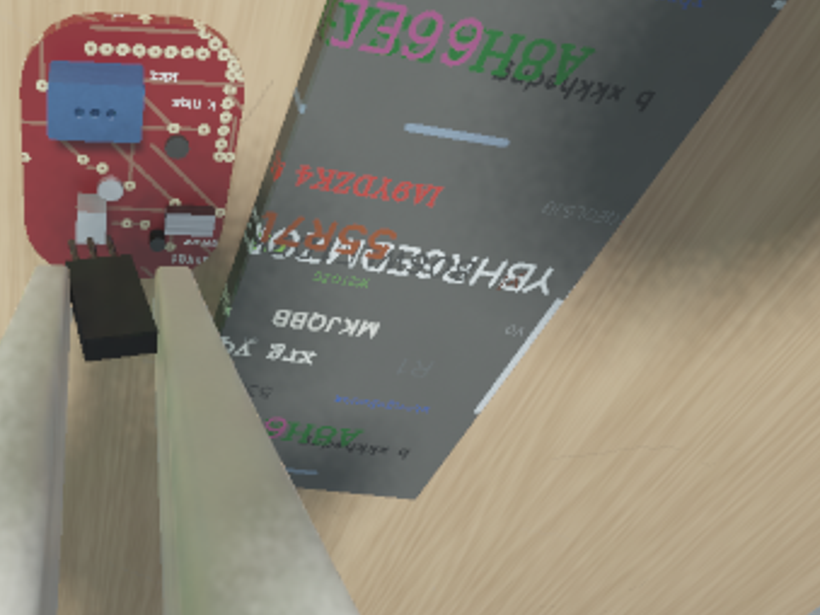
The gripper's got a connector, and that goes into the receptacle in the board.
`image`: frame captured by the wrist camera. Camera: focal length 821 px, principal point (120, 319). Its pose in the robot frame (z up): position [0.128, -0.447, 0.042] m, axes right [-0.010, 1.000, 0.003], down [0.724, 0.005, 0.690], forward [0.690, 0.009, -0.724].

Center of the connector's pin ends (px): (89, 240)
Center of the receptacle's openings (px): (95, 113)
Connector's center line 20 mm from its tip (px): (117, 334)
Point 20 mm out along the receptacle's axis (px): (92, 185)
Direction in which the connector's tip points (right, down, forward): [-0.19, -0.63, 0.75]
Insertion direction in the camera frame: [0.00, -0.69, 0.72]
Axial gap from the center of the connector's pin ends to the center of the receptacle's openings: 28.5 mm
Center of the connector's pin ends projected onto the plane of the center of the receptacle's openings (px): (94, 130)
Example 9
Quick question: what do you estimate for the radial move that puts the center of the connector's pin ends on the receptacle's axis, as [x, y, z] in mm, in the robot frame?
[-3.0, 0.2, 0.0]
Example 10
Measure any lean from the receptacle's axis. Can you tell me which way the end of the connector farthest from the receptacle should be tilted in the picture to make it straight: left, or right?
Left
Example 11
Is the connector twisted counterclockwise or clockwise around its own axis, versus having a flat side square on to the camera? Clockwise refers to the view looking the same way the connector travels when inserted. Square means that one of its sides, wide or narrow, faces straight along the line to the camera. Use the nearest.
Clockwise
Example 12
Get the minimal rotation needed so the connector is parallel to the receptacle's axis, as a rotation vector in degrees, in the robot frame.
[11, 4, 0]
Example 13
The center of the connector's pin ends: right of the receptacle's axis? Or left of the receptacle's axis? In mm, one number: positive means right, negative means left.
-0.1
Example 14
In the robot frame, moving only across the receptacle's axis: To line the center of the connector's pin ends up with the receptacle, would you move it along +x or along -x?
-x
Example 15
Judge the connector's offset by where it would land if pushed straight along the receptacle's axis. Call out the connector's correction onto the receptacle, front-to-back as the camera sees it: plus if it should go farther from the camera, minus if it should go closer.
-3.0 mm
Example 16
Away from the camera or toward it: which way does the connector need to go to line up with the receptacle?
toward
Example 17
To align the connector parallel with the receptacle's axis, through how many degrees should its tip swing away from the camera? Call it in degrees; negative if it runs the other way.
-4
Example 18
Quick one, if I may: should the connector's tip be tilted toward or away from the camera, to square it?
Toward
